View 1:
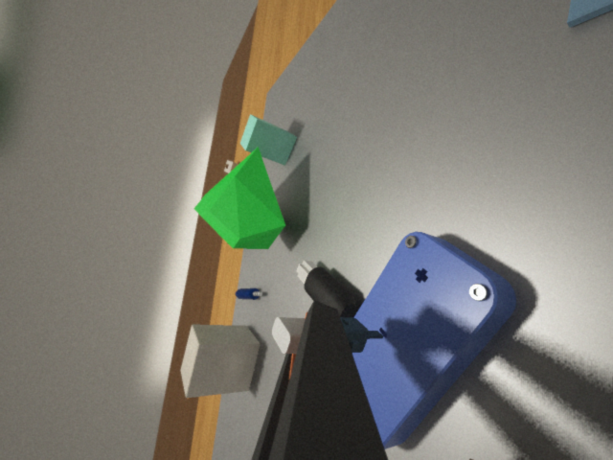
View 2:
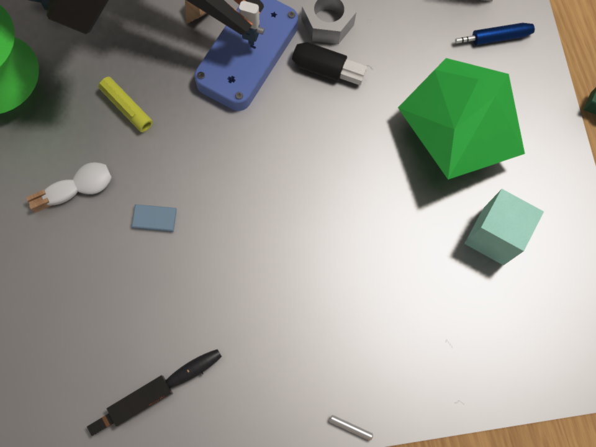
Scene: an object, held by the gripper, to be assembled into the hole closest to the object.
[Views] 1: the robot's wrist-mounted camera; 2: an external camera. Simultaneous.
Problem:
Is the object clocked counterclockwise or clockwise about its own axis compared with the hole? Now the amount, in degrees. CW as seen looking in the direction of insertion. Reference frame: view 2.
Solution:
Hard to tell from this view: somewhere between 4.0 degrees clockwise and 26.0 degrees counterclockwise. A closer look or another angle would help.
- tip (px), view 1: (380, 334)
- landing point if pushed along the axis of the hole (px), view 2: (251, 45)
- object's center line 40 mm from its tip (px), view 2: (249, 10)
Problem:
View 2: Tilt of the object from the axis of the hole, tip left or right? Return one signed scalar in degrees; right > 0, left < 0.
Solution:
-0.1
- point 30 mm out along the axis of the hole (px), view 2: (251, 22)
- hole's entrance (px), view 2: (252, 46)
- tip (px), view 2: (251, 43)
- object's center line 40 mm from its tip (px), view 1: (290, 334)
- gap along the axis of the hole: 2.6 mm
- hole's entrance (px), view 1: (383, 332)
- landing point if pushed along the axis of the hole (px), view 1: (384, 334)
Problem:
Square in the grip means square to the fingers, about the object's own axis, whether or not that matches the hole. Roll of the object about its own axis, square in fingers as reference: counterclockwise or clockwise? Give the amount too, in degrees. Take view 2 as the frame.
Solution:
Hard to tell from this view: somewhere between 6.0 degrees counterclockwise and 36.0 degrees counterclockwise. A closer look or another angle would help.
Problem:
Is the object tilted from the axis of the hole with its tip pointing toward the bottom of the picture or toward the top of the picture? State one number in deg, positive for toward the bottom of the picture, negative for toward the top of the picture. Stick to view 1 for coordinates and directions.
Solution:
-0.1
